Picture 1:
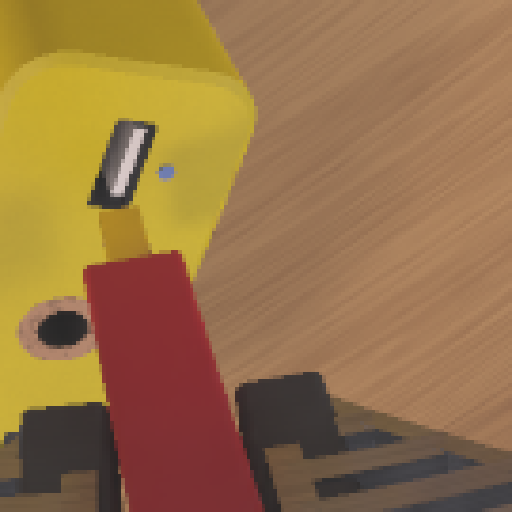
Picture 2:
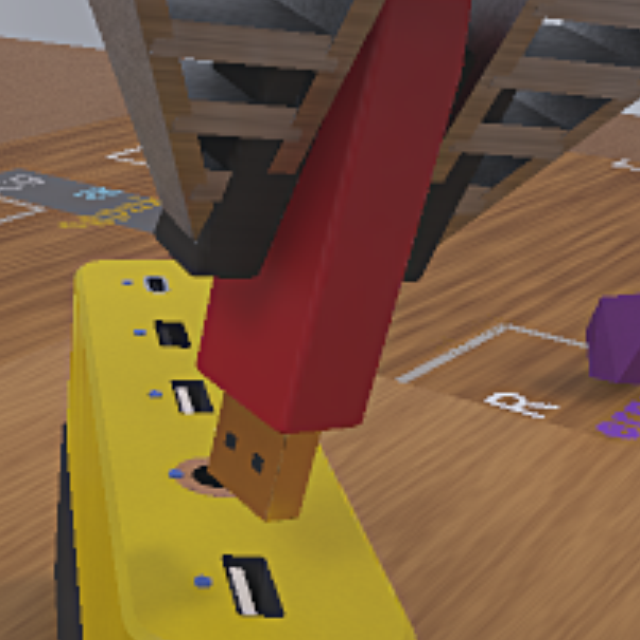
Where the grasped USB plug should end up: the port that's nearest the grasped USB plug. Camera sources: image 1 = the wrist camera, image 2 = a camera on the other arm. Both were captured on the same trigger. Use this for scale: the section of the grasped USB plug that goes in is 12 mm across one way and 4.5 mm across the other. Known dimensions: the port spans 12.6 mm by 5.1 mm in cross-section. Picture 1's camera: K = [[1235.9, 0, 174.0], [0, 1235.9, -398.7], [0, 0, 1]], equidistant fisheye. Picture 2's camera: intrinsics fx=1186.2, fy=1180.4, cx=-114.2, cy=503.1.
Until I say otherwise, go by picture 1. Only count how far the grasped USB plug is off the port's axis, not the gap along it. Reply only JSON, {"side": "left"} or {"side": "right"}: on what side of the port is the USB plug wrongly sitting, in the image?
{"side": "left"}

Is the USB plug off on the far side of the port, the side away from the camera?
Yes

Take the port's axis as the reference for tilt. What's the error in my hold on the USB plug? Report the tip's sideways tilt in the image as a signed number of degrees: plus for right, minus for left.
3°

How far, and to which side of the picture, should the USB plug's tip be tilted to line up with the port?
3° to the left

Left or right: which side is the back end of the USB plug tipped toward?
Left

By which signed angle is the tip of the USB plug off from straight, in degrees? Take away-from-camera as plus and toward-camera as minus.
+3°

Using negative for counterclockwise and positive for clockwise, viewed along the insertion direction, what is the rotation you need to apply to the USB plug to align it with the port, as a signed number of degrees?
+23°
